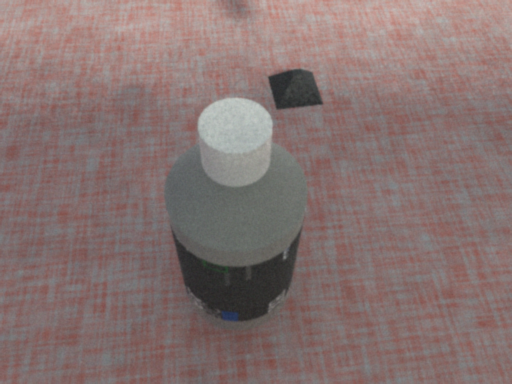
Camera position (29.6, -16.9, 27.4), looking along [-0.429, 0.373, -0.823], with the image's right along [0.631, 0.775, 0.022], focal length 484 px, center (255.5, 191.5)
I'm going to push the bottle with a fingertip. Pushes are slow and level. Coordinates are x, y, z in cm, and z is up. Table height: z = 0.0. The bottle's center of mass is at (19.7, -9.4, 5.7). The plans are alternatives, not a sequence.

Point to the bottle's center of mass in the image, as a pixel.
(237, 232)

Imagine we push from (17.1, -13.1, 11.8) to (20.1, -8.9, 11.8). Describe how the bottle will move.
It starts to tip over.

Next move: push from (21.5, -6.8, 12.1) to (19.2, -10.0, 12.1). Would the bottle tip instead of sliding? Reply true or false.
true
